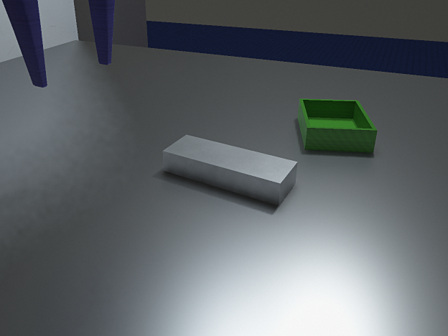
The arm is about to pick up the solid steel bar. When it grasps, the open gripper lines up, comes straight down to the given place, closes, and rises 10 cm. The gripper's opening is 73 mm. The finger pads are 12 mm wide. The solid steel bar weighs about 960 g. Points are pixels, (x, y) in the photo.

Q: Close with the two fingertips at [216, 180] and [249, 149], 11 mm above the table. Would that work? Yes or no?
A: Yes
